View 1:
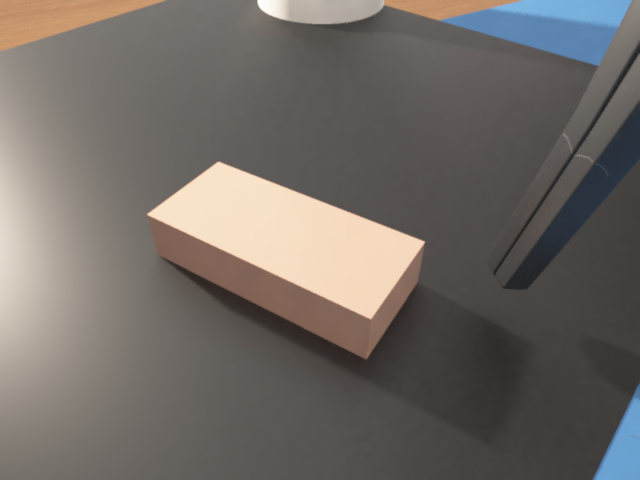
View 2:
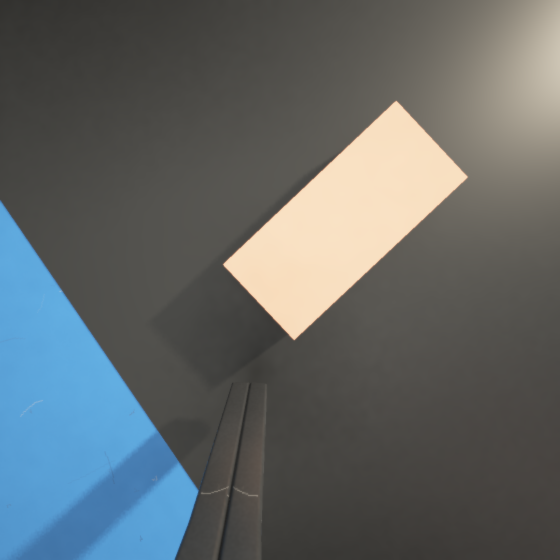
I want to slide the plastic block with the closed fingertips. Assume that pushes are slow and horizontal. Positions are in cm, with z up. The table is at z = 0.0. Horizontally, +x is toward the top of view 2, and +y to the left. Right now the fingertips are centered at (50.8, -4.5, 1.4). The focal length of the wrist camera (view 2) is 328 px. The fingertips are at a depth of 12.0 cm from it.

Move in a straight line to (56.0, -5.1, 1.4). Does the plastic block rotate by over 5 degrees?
Yes.

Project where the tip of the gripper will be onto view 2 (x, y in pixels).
(265, 250)

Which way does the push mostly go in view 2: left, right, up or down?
up

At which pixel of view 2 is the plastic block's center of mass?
(340, 225)

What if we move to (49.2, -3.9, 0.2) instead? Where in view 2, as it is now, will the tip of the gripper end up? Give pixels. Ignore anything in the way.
(235, 422)
